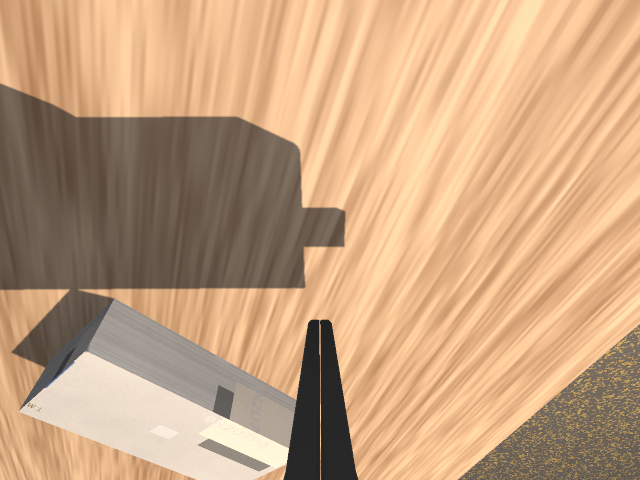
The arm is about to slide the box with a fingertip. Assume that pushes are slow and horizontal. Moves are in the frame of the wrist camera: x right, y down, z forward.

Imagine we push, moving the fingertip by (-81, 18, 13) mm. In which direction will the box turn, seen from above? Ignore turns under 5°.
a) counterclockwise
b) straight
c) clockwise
a
